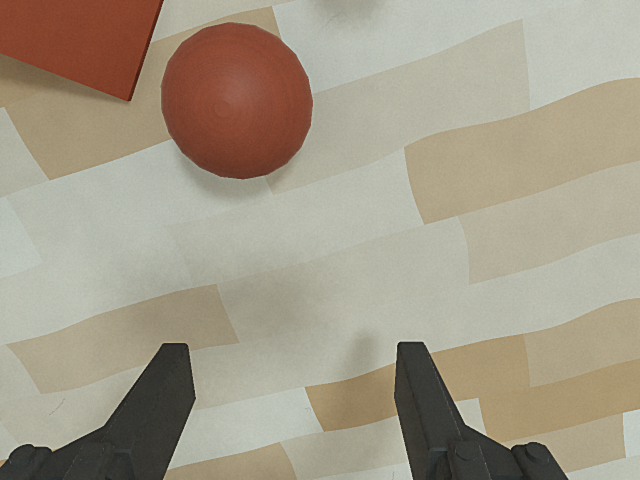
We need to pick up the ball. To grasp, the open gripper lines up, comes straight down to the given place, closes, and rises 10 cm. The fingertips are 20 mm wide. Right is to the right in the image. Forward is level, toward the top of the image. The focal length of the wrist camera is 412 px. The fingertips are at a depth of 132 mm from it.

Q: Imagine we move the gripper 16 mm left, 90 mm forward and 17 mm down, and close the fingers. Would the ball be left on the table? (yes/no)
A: no
